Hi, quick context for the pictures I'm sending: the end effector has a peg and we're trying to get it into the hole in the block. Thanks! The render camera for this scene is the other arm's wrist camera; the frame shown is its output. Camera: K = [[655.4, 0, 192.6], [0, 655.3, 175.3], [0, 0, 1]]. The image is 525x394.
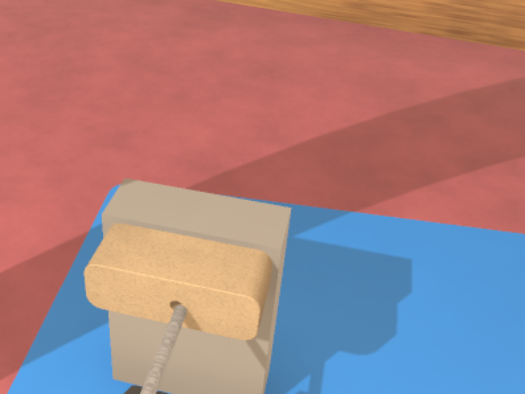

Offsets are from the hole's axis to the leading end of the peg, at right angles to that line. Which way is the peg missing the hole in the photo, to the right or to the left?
It's missing it to the right.
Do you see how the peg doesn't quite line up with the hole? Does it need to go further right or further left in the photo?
It needs to go further left.
